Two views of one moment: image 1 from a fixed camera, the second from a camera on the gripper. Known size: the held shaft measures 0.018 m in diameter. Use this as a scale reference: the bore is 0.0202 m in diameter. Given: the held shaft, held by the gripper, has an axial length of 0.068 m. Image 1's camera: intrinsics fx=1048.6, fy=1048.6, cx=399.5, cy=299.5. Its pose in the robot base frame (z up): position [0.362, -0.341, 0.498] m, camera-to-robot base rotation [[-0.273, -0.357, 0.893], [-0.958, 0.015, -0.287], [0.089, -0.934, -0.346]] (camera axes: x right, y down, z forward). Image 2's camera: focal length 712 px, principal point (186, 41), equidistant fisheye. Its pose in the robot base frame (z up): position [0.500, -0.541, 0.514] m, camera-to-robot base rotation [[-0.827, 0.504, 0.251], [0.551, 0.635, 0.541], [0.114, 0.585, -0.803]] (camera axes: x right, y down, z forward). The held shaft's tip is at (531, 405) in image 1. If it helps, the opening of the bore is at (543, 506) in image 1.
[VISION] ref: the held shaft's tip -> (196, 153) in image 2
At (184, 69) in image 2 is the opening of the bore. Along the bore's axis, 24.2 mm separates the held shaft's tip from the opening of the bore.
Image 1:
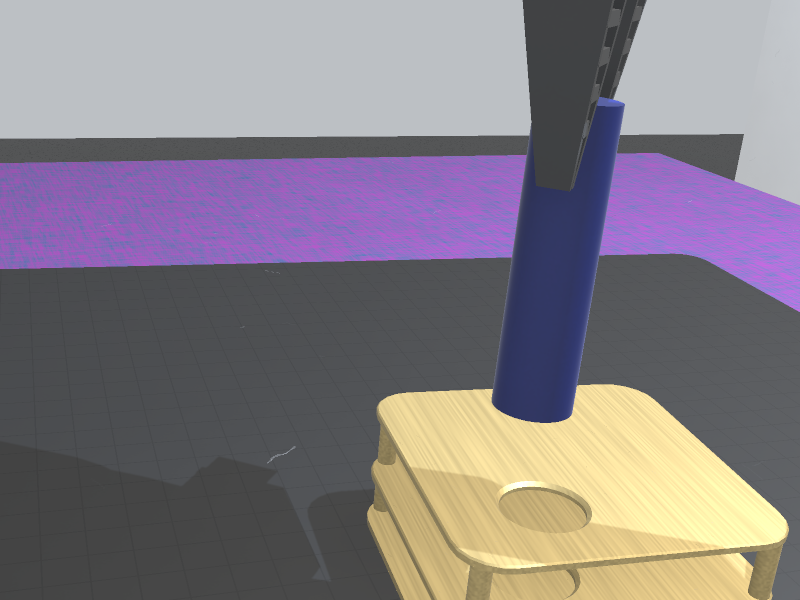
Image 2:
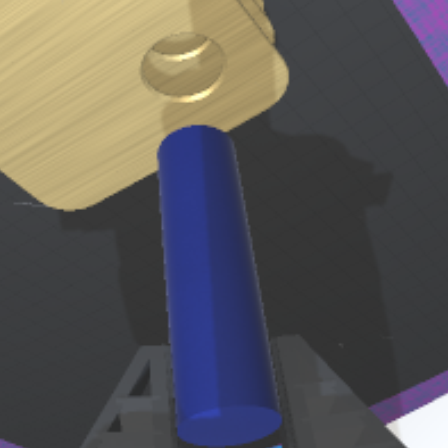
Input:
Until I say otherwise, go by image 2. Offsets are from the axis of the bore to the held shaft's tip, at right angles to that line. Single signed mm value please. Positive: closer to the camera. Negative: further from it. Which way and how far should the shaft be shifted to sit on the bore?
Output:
5.9
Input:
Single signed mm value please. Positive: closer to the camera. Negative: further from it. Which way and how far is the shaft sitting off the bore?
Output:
-5.9
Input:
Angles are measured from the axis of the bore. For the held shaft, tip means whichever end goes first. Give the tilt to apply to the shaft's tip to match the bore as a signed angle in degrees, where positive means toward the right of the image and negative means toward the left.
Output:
-2°
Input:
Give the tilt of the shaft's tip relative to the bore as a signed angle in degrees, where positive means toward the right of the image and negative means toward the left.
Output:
+2°
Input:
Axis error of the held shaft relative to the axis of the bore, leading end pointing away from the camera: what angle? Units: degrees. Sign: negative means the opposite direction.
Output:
1
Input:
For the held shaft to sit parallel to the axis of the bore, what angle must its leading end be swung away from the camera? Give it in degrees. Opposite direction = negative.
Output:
-1
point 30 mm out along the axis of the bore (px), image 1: (562, 386)
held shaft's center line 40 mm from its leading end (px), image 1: (559, 230)
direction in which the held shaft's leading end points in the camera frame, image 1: [-0.10, 0.94, 0.31]
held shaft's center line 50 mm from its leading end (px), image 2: (219, 342)
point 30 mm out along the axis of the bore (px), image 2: (199, 153)
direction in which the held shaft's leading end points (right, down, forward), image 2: [-0.08, -0.58, 0.81]
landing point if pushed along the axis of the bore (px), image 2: (184, 87)
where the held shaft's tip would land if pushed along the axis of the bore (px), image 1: (517, 500)
